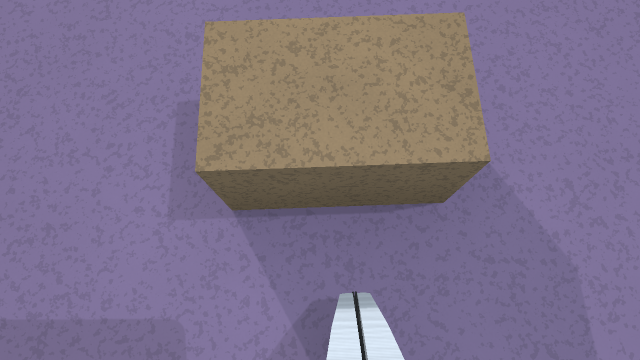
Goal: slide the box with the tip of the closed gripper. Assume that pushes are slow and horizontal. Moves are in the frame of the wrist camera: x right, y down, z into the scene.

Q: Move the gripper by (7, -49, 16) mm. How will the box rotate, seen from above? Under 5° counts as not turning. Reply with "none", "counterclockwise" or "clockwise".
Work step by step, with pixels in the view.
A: The push goes from (354, 300) to (370, 156).
In the view, it goes mostly up.
The center of mass is at (336, 121). Projected to the push's height, it's at (335, 132).
The push's line passes right of the center of mass.
Pushing up, right of the center of mass, turns it counterclockwise.
Answer: counterclockwise
